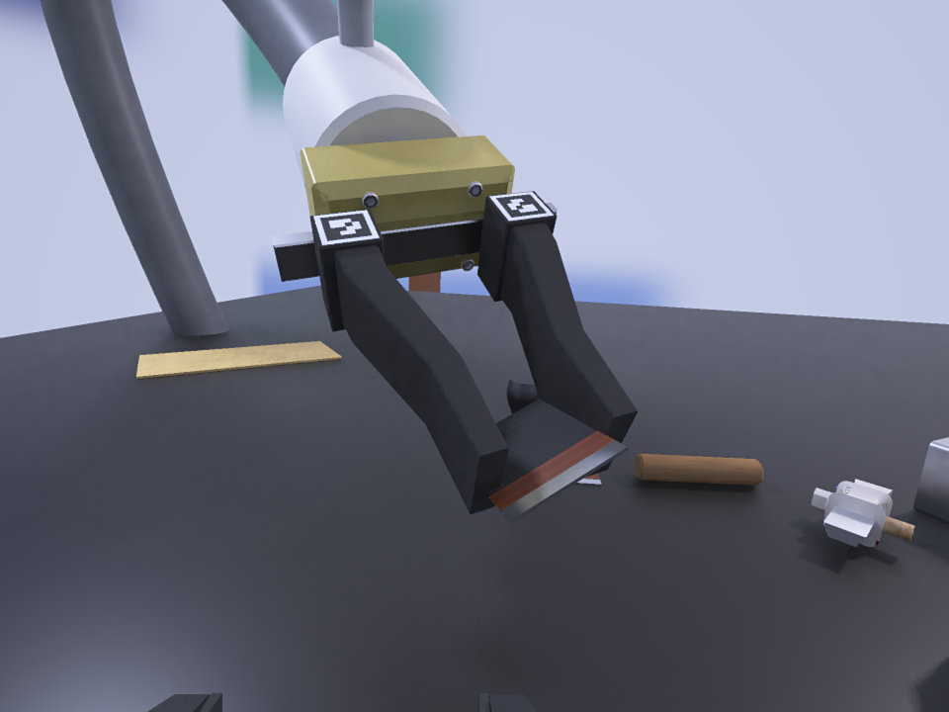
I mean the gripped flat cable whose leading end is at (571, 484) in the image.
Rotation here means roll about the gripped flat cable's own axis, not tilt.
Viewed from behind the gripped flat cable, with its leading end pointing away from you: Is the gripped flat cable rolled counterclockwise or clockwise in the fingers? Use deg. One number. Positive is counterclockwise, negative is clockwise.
-15

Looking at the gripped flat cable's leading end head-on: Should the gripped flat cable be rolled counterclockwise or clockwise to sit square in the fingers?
Clockwise

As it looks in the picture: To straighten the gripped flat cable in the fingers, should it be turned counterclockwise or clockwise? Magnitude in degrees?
Clockwise, 15 deg

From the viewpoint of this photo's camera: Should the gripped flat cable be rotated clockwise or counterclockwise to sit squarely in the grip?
Clockwise
